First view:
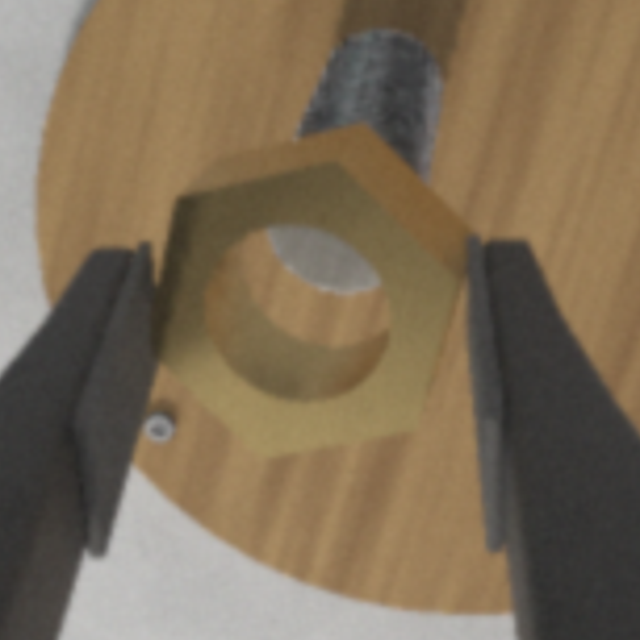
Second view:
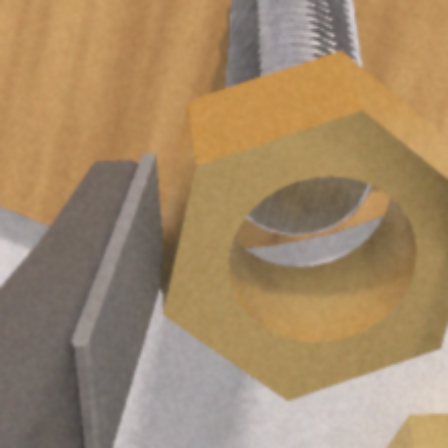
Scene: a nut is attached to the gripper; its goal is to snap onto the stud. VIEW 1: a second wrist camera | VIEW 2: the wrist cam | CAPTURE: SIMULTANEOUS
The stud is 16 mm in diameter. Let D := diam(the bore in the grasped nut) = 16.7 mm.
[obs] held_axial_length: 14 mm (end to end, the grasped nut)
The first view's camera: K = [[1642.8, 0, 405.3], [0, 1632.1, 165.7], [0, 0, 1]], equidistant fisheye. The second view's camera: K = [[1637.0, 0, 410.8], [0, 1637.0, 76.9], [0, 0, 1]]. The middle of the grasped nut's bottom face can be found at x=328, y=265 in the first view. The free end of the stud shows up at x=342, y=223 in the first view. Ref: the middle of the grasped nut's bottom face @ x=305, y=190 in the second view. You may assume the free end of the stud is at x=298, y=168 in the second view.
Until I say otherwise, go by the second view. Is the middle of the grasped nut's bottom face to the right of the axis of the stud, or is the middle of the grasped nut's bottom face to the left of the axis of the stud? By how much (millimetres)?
0.6 mm right
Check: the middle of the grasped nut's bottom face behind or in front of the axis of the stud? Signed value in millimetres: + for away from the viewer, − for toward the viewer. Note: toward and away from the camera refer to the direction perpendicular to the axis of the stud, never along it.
-1.4
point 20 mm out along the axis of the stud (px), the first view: x=320, y=300
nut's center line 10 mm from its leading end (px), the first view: x=305, y=301
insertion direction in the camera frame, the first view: [0.06, -0.31, 0.95]
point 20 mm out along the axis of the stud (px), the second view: x=301, y=262
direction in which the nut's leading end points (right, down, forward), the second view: [-0.18, -0.40, 0.90]
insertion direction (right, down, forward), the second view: [-0.08, -0.36, 0.93]
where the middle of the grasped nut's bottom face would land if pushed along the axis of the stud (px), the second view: x=303, y=156
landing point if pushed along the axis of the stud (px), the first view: x=336, y=236
